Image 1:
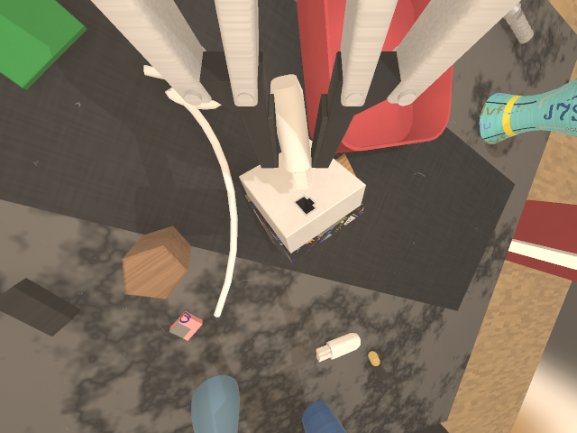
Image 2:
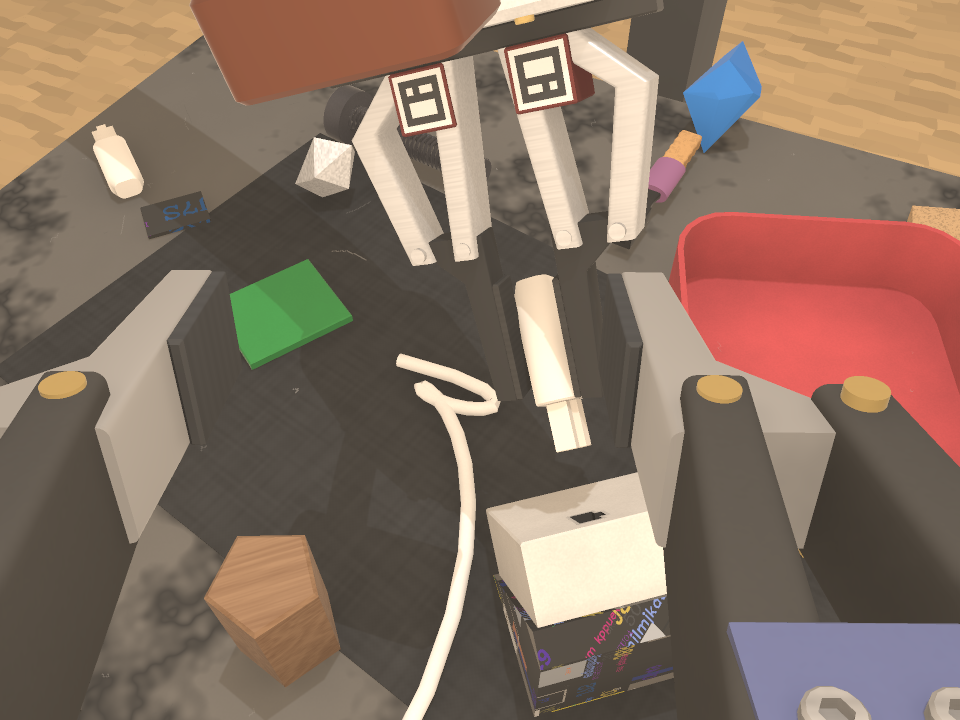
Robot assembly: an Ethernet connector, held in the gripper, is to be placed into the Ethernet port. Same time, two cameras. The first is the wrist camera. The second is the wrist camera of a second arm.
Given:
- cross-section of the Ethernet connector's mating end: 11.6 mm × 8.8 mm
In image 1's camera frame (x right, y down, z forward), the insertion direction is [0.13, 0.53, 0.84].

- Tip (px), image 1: (302, 182)
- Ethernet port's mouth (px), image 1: (305, 205)
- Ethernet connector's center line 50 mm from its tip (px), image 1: (285, 93)
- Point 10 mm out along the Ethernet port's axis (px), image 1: (304, 196)
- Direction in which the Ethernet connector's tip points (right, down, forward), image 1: [0.18, 0.62, 0.76]
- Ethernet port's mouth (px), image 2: (585, 517)
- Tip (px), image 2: (572, 449)
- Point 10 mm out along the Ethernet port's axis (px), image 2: (579, 485)
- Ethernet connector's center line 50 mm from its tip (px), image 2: (537, 294)
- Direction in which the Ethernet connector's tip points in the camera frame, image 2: [0.21, 0.97, -0.12]
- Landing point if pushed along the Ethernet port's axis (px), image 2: (586, 516)
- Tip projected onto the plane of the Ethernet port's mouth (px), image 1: (304, 203)

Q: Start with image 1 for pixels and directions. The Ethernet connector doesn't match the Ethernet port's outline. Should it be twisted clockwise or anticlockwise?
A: anticlockwise

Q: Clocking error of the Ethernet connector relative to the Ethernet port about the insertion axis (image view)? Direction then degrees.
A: CW 32 deg

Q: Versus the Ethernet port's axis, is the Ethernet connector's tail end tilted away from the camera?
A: Yes

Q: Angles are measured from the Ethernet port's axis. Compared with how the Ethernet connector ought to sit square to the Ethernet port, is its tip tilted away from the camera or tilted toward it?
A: Toward it

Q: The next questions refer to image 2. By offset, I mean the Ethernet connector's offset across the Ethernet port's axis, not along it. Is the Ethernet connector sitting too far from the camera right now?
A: Yes
